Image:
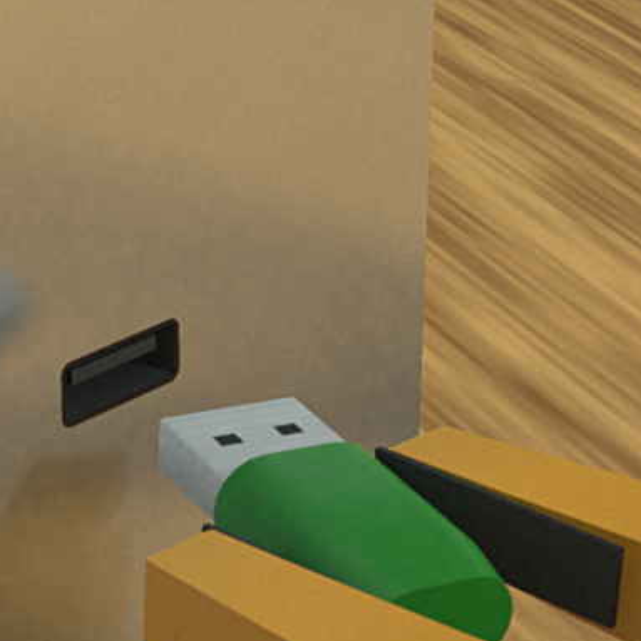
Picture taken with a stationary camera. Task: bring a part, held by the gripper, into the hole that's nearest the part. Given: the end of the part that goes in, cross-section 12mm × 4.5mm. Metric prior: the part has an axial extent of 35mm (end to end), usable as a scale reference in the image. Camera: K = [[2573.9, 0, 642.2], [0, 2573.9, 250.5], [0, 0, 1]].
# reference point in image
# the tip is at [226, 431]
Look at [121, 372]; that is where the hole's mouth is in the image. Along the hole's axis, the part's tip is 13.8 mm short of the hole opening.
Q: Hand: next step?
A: Tilt the part's tail end 11° toward the top of the picture and 17° to the far side, pivoting on its tip. Roll it 4° counterclockwise, as seen from its tail end. Move the part 1.1 mm toward the top of the picture and 1.3 mm to the far side. Then guide it straight in.
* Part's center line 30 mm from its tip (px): [406, 597]
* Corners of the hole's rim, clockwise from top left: [65, 369], [174, 322], [174, 374], [66, 423]
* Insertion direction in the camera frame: [-0.81, -0.28, 0.51]
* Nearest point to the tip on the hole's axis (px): [240, 423]
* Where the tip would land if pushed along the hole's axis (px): [106, 379]
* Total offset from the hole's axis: 1.7 mm
